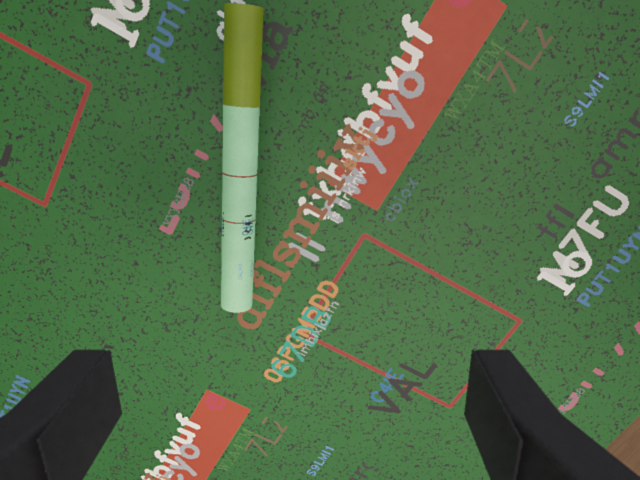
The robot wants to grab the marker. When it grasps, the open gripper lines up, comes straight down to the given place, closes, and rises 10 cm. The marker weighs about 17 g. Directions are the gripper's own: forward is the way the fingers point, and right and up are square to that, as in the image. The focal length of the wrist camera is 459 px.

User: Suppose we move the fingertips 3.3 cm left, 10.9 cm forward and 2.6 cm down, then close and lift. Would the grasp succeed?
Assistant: Yes

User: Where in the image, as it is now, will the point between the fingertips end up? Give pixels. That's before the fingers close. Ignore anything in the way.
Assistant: [244, 291]

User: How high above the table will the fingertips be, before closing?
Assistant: 0.7 cm
